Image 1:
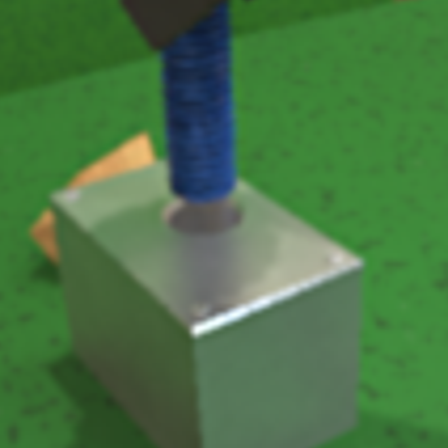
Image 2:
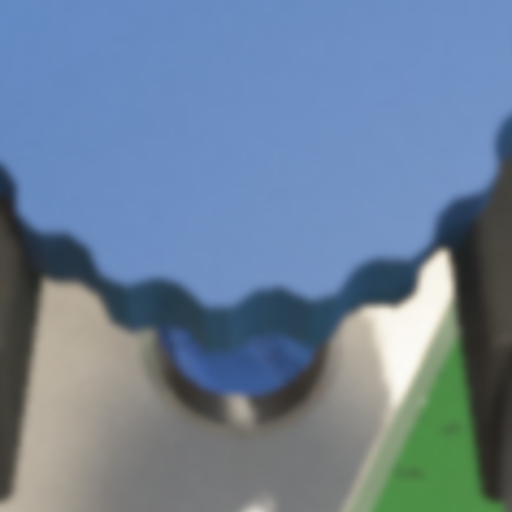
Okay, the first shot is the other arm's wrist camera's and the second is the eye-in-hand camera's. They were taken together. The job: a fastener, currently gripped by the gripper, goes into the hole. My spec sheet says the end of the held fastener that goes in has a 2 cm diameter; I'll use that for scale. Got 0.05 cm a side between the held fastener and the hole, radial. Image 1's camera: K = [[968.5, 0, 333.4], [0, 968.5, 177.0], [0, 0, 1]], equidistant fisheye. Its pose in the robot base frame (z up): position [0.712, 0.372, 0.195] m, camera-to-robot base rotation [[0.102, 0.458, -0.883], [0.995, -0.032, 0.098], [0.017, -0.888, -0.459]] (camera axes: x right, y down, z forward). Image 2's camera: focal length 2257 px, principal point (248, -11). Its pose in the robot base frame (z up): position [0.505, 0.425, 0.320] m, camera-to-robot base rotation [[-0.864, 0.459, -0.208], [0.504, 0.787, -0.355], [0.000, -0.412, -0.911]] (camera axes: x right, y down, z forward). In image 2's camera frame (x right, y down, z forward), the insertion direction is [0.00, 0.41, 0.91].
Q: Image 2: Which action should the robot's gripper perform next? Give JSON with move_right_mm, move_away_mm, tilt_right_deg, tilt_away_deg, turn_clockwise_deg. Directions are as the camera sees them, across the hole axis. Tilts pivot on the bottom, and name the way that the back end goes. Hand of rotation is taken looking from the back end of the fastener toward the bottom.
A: {"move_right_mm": 0.0, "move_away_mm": -0.1, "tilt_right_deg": 0, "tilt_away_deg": 0, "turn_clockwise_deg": 0}
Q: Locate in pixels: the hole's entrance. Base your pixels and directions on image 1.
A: (204, 213)
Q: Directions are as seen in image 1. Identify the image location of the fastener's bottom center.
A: (202, 187)
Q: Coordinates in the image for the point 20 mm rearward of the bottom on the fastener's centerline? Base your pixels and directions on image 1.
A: (198, 122)
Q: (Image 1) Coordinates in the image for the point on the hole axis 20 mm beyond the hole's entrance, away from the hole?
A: (200, 151)
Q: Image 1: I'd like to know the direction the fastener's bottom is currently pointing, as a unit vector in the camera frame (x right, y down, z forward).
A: [-0.01, 0.89, 0.46]
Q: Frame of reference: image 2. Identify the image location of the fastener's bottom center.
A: (241, 315)
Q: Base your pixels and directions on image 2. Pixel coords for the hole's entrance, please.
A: (241, 336)
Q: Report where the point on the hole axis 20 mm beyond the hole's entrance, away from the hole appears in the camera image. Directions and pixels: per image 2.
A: (241, 287)
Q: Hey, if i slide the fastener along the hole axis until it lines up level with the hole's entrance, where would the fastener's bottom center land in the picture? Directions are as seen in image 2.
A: (241, 335)
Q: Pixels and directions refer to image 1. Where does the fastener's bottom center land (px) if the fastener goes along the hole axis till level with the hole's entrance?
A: (203, 213)
